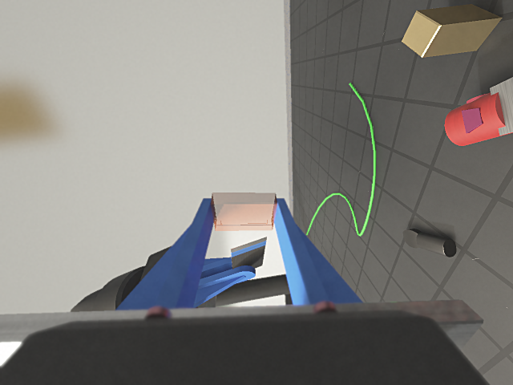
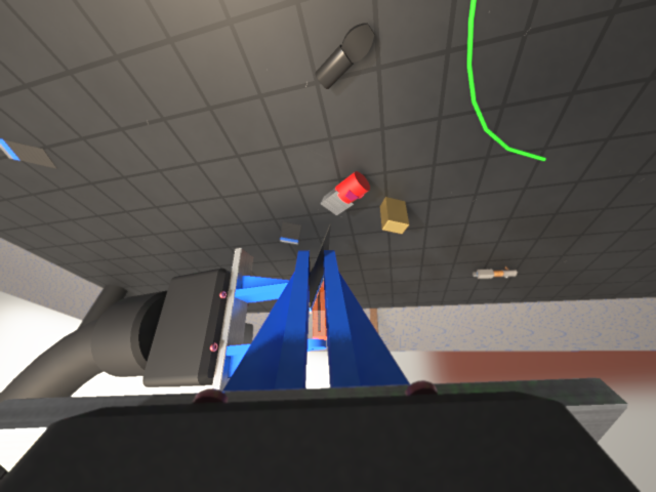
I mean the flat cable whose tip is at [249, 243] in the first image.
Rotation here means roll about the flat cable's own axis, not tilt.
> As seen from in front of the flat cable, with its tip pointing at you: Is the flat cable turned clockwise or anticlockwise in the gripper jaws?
anticlockwise
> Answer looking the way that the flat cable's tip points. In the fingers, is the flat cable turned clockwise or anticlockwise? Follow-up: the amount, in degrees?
20° clockwise
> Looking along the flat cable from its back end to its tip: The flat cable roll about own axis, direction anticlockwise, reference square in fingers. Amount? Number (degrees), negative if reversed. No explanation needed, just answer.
-20
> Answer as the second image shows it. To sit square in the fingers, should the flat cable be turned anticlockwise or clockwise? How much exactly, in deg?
20° anticlockwise
